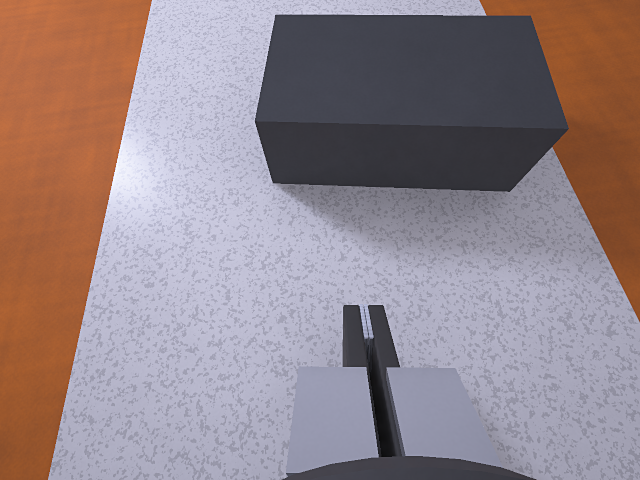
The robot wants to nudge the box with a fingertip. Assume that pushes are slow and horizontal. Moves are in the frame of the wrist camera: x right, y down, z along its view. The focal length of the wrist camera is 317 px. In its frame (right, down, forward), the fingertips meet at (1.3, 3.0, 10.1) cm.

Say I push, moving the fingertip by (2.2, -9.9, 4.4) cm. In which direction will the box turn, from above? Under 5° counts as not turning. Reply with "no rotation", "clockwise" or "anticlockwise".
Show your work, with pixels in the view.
The push goes from (362, 333) to (397, 88).
In the view, it goes mostly up.
The center of mass is at (394, 104). Projected to the push's height, it's at (392, 115).
The push's line passes through the center of mass.
Pushing up, through the center of mass, slides it with almost no turn.
Answer: no rotation

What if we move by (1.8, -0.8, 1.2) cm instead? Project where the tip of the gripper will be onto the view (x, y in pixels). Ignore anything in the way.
(407, 301)

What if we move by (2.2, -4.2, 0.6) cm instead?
(423, 205)

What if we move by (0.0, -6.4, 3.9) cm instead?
(350, 163)
